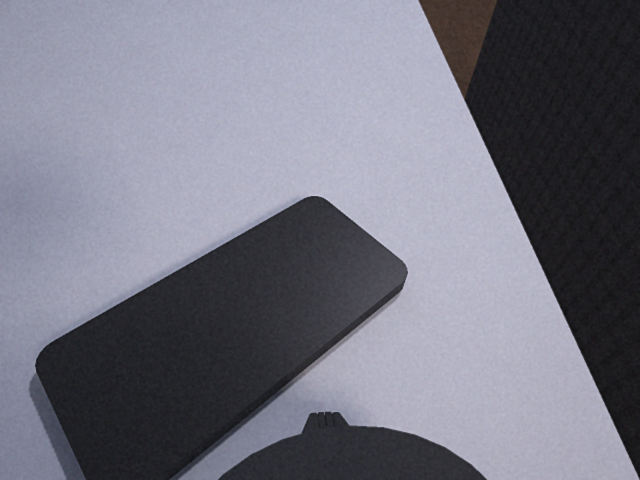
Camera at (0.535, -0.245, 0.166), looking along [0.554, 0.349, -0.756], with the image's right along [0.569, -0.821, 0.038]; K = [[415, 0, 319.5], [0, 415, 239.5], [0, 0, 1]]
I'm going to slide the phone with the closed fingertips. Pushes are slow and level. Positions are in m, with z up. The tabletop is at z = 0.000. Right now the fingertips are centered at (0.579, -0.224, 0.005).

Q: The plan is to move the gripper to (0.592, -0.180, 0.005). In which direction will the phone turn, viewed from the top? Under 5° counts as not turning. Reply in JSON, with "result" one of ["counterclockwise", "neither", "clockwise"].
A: {"result": "neither"}

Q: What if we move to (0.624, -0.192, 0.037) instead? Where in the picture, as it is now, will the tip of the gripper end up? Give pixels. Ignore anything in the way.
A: (325, 254)

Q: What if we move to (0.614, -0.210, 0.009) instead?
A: (344, 330)
